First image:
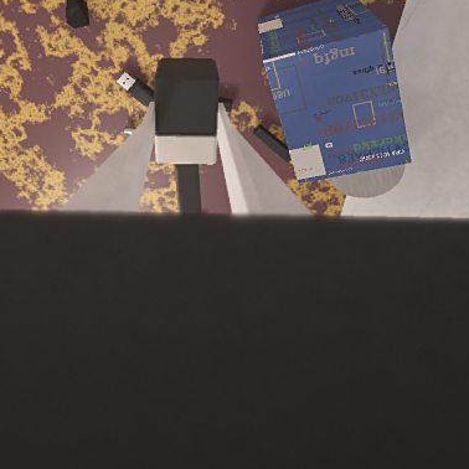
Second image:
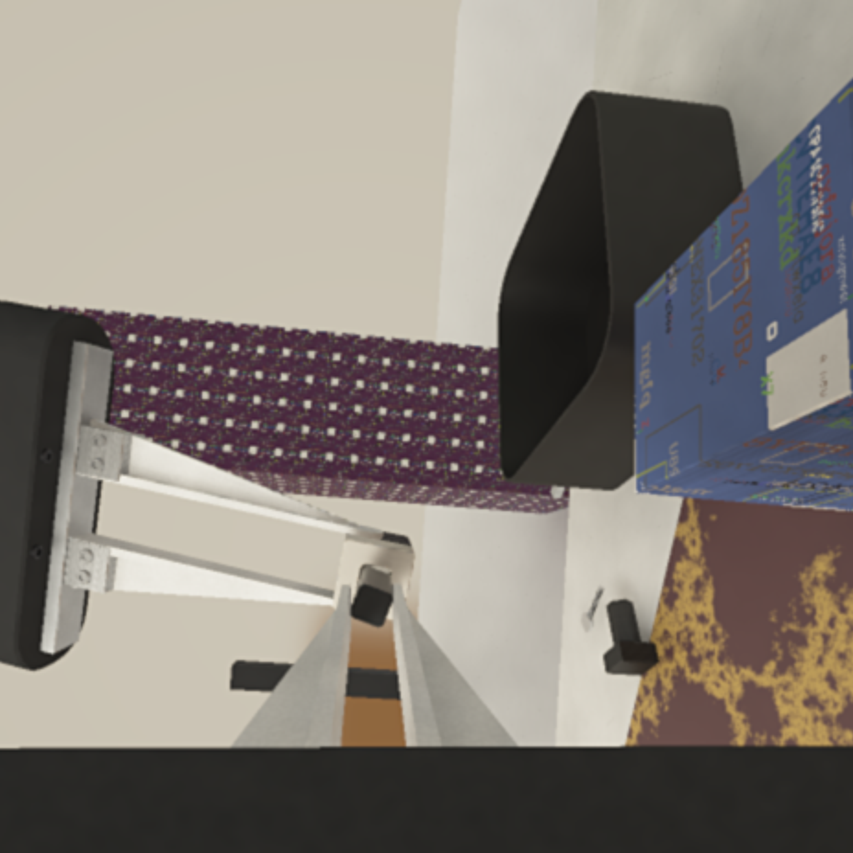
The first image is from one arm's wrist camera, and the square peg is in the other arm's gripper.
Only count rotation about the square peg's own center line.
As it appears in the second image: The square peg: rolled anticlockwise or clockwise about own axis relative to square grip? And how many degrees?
Clockwise, 22°
